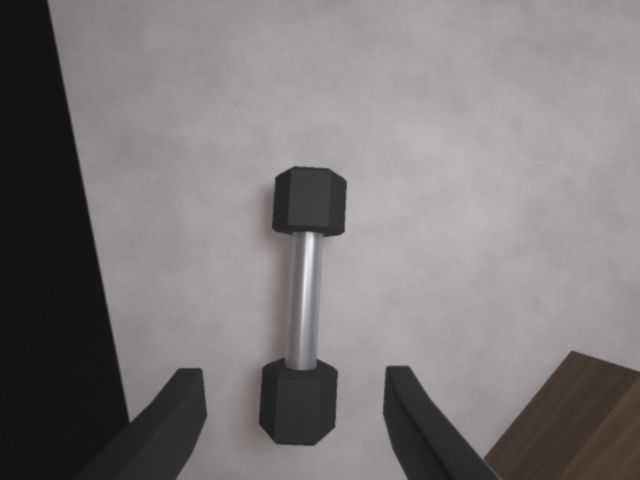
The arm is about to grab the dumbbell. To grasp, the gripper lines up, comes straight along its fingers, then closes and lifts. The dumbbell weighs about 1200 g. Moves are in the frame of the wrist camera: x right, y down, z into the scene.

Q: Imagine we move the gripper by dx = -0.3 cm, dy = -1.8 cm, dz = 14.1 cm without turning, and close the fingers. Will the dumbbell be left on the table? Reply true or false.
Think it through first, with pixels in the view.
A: Open fingertips: (262, 289) and (346, 288)
Their height above the table: 1.2 cm
Way in: clear.
The fingers overlap it by 3.0 cm from their tips.
Width at the pads: 2.4 cm
Once gripped, the pads press on it about 5° from head-on.
Weight: about 1200 g
Center of mass: (304, 298)
The pads can hold that.
Answer: false

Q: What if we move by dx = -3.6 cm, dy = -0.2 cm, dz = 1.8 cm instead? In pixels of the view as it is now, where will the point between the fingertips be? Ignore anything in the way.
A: (214, 369)

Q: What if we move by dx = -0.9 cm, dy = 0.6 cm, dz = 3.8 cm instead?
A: (282, 370)

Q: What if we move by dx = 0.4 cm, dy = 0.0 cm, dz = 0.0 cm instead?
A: (306, 392)

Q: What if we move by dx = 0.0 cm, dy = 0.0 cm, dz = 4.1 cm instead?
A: (301, 355)

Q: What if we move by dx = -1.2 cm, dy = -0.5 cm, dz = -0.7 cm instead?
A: (260, 387)

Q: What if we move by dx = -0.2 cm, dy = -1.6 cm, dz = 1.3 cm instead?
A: (293, 339)

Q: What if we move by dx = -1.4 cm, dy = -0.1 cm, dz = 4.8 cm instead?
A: (275, 348)

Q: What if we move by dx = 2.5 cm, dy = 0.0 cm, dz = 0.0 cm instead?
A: (361, 393)
